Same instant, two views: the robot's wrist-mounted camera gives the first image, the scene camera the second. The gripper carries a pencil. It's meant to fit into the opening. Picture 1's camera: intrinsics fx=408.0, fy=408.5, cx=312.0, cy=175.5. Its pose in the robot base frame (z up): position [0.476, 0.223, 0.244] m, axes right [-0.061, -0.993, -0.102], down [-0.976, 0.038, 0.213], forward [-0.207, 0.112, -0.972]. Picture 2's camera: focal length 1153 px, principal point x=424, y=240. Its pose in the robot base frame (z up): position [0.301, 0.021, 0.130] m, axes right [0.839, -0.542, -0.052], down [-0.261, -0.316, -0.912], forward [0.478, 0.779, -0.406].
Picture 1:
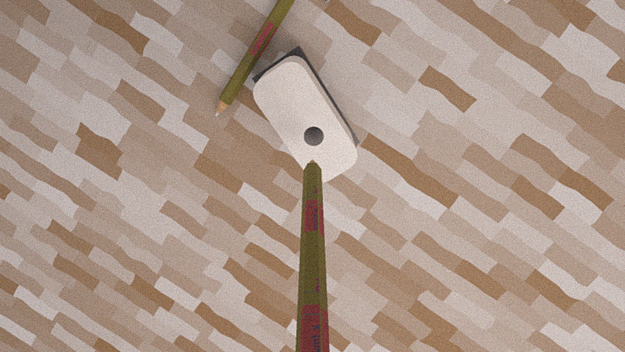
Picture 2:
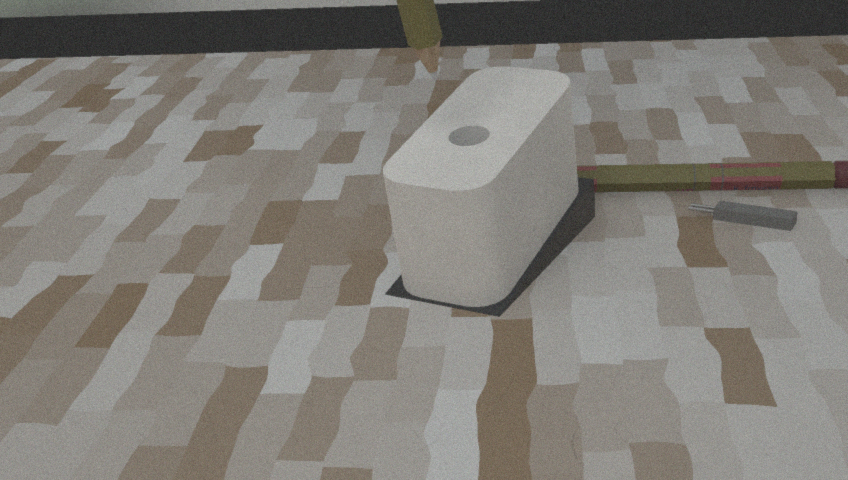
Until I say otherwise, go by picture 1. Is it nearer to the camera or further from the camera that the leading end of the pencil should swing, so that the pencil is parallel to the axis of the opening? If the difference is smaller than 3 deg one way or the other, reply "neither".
Further

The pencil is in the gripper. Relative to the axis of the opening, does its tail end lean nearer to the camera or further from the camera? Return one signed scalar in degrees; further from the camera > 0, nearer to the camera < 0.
6

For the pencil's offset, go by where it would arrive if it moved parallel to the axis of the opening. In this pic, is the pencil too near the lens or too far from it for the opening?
Too far

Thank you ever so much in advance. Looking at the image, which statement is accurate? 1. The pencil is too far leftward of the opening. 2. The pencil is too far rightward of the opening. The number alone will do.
1

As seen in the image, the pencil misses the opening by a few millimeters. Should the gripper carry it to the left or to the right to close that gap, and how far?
To the right, 1 mm
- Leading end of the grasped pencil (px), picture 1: x=312, y=160
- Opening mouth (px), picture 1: x=313, y=136
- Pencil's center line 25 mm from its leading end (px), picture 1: x=312, y=185
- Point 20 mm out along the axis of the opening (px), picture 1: x=313, y=148
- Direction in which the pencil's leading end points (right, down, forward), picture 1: [0.00, -0.46, 0.89]
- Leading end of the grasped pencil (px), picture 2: x=435, y=79
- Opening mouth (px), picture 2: x=469, y=135
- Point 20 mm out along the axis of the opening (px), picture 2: x=459, y=61
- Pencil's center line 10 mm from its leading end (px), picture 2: x=425, y=42
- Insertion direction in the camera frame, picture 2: [0.14, 0.83, 0.55]
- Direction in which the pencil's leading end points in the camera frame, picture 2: [0.23, 0.78, 0.58]
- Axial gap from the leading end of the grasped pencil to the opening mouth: 18 mm
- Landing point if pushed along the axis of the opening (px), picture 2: x=444, y=144
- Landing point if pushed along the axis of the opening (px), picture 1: x=312, y=149
